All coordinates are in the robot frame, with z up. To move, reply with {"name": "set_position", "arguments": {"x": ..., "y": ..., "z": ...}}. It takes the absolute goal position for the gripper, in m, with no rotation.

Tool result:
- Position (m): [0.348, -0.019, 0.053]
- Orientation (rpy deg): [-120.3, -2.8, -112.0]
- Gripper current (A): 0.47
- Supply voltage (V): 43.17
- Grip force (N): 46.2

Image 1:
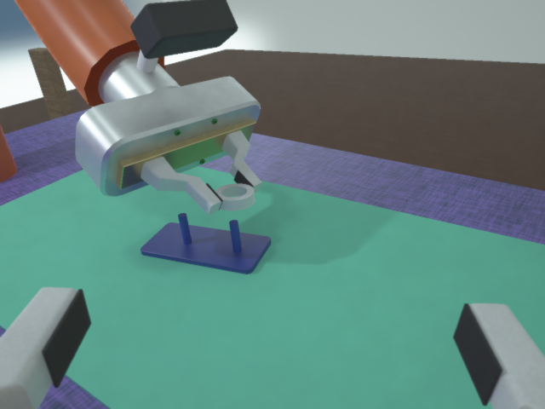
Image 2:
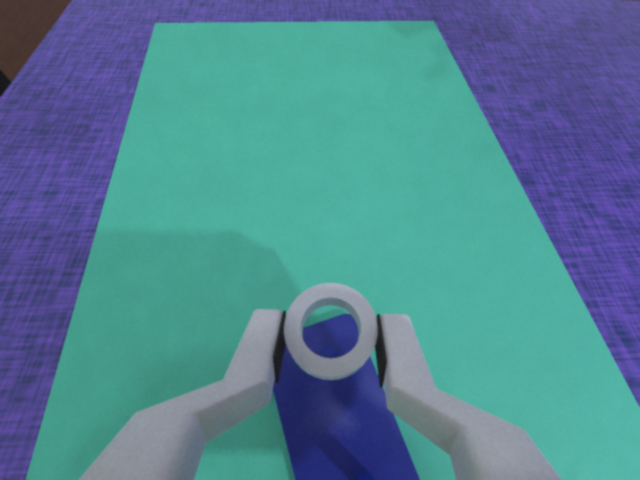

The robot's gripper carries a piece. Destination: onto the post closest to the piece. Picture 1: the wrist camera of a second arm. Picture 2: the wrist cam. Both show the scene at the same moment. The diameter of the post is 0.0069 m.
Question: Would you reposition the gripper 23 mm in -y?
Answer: {"name": "set_position", "arguments": {"x": 0.348, "y": -0.042, "z": 0.053}}
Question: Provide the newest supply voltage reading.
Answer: 43.17 V
